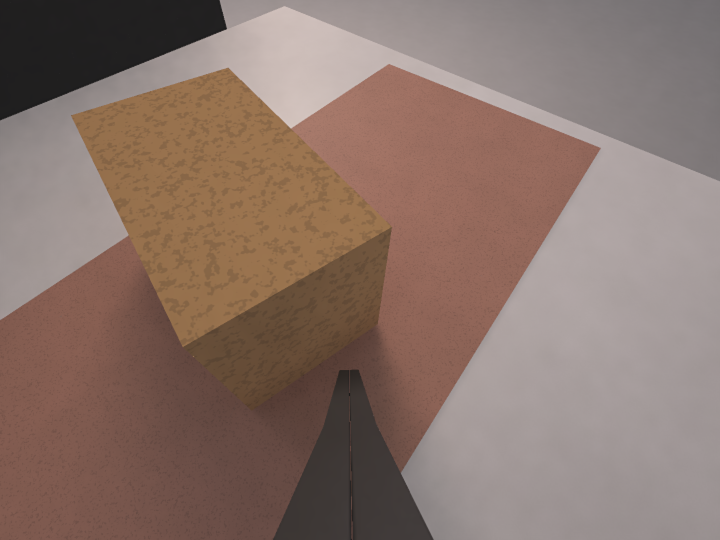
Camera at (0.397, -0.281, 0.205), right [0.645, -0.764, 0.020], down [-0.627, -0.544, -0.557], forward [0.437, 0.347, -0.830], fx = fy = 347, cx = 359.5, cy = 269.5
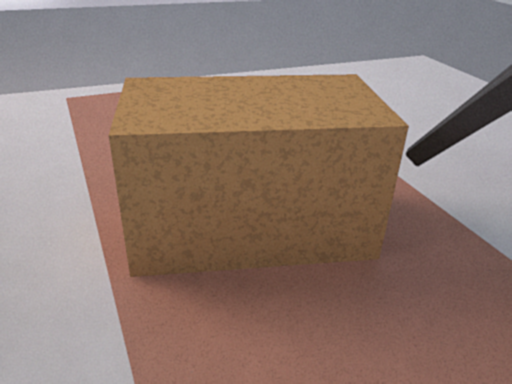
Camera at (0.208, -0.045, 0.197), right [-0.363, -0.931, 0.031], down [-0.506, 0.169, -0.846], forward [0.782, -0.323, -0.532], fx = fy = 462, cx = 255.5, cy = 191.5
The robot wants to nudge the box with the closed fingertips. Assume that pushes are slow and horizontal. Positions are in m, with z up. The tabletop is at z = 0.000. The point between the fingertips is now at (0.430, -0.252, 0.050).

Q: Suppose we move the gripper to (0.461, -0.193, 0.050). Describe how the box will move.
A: It slides, and turns counterclockwise by about 10° (seen from above).

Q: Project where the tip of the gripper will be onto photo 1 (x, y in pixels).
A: (304, 266)

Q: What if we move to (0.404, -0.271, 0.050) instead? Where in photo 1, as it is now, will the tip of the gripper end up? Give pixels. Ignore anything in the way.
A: (342, 465)

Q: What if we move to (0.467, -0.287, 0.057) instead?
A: (464, 366)

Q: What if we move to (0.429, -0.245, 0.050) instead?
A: (335, 375)

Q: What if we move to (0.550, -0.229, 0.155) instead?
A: (517, 5)

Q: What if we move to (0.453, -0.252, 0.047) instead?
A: (380, 348)

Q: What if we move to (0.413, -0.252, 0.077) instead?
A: (317, 396)

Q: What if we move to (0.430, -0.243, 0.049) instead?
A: (334, 370)

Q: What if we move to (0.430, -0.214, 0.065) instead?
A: (285, 318)
